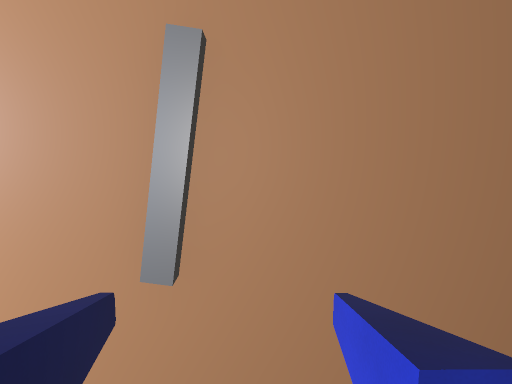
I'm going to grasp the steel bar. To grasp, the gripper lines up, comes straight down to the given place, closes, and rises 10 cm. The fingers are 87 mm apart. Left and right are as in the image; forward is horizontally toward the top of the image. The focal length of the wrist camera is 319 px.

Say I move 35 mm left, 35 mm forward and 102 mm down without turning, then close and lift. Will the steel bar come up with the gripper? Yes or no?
Yes

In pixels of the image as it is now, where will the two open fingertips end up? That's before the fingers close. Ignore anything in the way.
(124, 188) and (248, 189)
